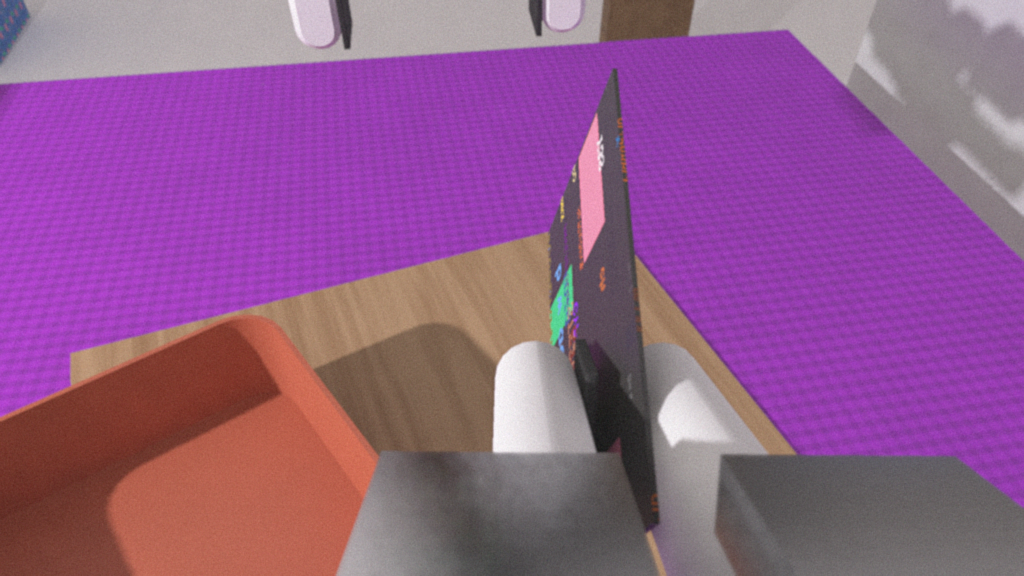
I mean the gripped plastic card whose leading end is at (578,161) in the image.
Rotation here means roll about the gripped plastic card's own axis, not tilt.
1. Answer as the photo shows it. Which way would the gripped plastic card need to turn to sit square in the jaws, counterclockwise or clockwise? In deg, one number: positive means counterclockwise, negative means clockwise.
10
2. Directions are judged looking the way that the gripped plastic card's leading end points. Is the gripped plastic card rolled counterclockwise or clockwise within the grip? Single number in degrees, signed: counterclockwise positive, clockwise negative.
-10
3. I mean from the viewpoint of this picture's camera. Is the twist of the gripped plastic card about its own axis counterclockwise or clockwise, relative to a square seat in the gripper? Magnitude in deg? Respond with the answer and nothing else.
10° clockwise
